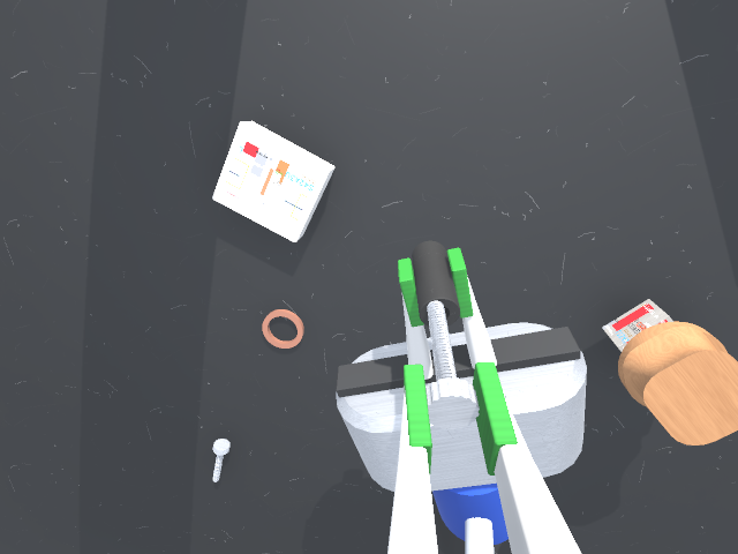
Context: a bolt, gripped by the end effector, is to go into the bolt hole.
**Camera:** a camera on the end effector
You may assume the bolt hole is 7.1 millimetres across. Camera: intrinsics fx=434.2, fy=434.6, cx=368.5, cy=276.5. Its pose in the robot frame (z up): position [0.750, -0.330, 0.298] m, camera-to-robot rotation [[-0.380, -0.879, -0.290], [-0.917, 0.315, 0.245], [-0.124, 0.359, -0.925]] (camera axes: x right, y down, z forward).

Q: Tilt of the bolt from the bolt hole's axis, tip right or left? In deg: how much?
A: Right, 1°
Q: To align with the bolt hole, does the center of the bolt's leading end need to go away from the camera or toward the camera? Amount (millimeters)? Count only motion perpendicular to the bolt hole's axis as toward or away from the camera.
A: Away, 4 mm
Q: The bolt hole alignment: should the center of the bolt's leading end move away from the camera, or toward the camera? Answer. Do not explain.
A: Away
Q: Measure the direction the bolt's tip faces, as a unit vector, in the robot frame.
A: [0.26, -0.01, -0.96]
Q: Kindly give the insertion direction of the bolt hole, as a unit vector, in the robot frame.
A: [0.29, 0.00, -0.96]
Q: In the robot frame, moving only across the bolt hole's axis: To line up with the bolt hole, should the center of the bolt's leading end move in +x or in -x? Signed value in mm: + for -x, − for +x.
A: 4
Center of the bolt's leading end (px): (435, 306)
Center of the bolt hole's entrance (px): (439, 313)
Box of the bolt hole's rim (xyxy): [429, 306, 449, 321]
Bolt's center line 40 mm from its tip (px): (449, 400)
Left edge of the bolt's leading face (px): (427, 308)
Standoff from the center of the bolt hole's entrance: 0 mm
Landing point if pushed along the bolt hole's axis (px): (435, 306)
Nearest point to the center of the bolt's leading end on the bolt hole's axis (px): (439, 314)
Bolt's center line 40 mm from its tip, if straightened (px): (452, 403)
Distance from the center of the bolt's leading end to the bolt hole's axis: 4 mm
